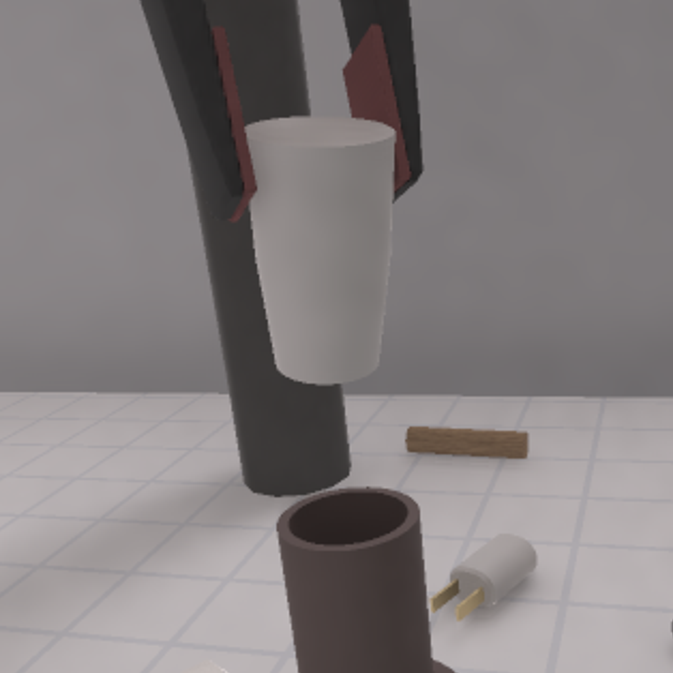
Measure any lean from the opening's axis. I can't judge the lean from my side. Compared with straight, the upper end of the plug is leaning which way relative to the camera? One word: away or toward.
toward

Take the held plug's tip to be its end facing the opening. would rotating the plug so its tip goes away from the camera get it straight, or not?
no

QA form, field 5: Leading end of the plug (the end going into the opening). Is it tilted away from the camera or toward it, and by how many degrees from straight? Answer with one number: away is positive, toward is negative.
10°

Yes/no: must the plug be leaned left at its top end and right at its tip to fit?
yes
